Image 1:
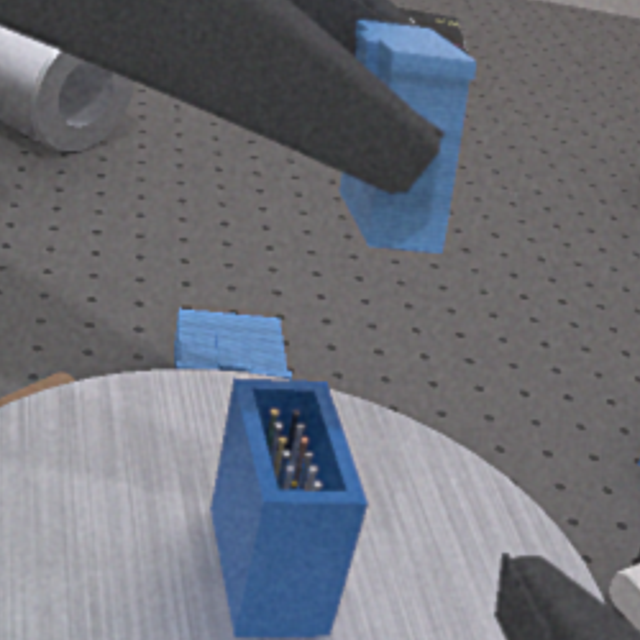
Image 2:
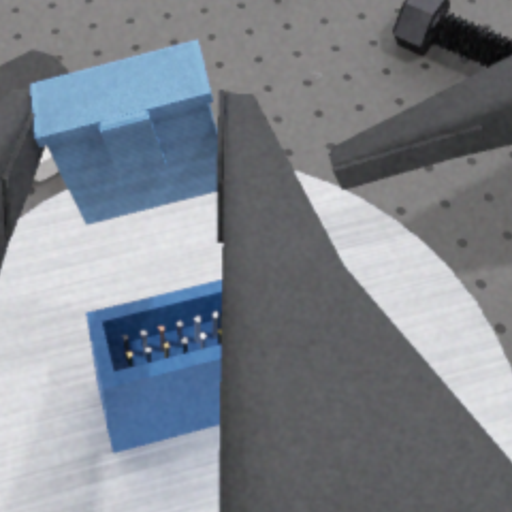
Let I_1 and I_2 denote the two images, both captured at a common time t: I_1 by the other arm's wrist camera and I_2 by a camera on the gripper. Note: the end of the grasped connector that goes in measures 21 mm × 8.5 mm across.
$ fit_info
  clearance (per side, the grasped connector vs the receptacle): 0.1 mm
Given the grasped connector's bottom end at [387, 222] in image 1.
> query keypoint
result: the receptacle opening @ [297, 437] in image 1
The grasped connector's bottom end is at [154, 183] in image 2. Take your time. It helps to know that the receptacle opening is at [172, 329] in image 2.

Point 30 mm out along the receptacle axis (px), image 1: [340, 233]
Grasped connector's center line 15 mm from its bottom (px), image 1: [405, 97]
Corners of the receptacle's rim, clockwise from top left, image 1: [251, 388], [314, 390], [347, 491], [278, 490]
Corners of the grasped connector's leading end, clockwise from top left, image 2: [80, 177], [220, 140], [233, 189], [86, 226]
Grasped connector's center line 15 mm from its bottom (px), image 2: [130, 120]
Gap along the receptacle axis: 31.6 mm
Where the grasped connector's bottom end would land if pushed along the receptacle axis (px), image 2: [161, 299]
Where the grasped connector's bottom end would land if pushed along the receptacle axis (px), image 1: [338, 437]
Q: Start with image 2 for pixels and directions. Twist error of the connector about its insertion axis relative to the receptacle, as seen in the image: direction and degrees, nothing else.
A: clockwise 6°
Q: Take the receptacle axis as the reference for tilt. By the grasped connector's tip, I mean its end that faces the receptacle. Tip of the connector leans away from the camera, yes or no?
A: Yes
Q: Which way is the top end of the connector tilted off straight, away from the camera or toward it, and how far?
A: Toward the camera, 2 degrees
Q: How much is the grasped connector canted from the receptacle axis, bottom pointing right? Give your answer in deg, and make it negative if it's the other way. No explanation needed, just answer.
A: +10
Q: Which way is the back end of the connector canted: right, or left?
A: It's canted left.
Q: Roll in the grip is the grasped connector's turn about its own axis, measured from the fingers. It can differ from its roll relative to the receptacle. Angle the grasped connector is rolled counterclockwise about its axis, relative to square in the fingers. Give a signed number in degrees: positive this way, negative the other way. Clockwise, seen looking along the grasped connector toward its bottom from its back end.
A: +12
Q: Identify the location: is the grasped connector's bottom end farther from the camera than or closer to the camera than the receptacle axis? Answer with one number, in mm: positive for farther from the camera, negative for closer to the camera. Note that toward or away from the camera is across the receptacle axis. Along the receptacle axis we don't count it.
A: +5.4
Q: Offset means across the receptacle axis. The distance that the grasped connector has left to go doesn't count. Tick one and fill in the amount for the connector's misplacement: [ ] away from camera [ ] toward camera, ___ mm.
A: Away from camera, 5.4 mm
